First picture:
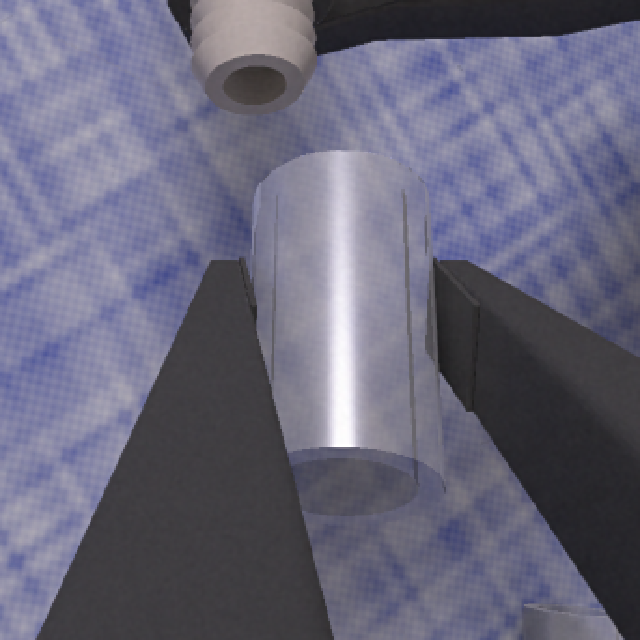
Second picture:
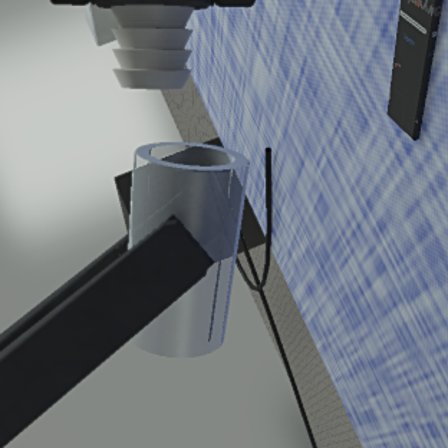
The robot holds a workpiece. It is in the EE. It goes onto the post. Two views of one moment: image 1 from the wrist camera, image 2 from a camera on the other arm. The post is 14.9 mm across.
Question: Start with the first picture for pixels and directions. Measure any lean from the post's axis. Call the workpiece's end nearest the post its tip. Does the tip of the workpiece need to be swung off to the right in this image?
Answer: No.

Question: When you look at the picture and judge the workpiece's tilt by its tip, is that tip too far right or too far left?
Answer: The tip is too far right.

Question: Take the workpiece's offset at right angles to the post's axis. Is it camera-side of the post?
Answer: No.

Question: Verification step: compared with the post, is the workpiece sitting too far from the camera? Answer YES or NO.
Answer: YES

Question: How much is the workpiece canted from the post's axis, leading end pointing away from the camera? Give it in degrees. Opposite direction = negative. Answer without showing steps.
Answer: 5

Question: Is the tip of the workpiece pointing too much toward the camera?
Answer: No
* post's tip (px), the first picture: (255, 86)
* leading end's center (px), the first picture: (340, 202)
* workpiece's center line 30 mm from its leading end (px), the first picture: (342, 434)
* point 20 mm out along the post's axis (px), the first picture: (261, 235)
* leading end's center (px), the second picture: (191, 155)
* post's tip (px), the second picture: (152, 87)
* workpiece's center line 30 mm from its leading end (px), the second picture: (177, 305)
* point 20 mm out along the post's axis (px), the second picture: (151, 194)
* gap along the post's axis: 10.4 mm
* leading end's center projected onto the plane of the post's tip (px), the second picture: (193, 92)
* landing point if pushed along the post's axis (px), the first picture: (334, 130)
